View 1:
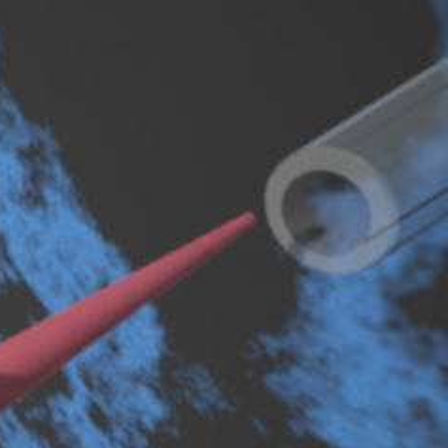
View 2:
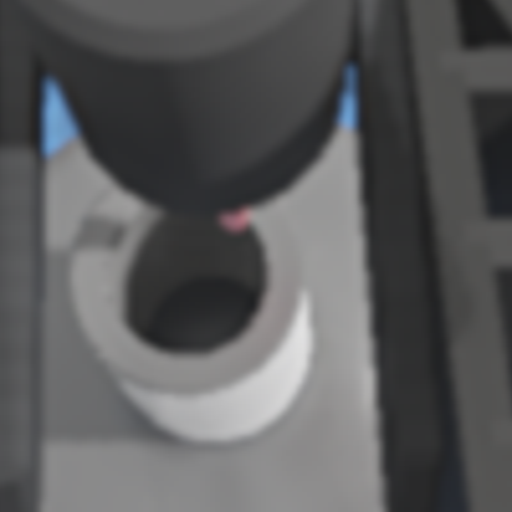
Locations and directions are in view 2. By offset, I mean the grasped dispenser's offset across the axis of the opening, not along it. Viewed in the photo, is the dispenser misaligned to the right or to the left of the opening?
Right
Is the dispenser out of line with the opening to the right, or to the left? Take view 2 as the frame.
right
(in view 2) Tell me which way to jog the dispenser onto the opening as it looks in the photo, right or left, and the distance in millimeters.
Left, 4.0 millimeters
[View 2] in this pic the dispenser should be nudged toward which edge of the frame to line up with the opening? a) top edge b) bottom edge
b
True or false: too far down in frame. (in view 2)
False
